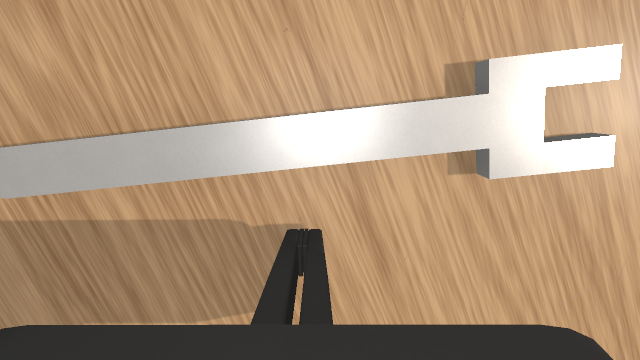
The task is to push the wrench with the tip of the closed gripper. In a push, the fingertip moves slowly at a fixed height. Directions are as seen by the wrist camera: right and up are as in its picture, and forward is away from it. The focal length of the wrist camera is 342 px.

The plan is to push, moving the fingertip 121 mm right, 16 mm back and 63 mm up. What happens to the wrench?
It slides, and turns counterclockwise by about 15° (seen from above).

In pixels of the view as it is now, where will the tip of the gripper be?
(609, 89)

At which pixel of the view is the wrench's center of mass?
(320, 138)

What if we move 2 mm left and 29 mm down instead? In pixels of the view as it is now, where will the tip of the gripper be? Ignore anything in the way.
(299, 307)
